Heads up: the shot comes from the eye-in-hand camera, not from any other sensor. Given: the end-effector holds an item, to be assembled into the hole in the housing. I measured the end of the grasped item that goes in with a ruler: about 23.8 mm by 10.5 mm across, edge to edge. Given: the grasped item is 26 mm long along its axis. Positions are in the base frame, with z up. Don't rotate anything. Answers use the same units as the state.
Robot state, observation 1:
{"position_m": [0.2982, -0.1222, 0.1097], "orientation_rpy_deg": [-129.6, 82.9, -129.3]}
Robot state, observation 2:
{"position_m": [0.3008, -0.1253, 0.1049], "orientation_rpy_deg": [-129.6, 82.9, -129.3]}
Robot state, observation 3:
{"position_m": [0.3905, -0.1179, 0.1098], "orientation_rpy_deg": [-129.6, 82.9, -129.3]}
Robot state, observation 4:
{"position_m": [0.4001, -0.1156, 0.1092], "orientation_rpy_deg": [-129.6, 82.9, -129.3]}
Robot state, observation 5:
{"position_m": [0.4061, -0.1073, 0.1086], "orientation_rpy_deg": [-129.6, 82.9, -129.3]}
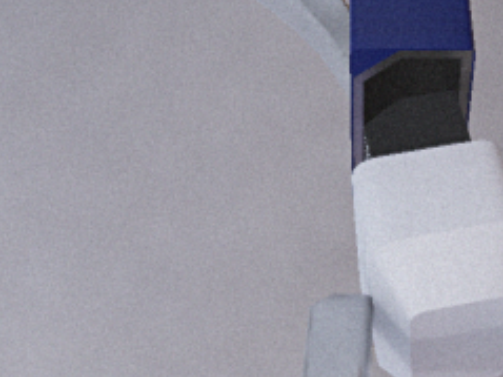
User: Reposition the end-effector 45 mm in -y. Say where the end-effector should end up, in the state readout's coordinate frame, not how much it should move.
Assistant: [0.4061, -0.1523, 0.1086]
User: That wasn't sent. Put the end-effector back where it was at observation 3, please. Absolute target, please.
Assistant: [0.3905, -0.1179, 0.1098]
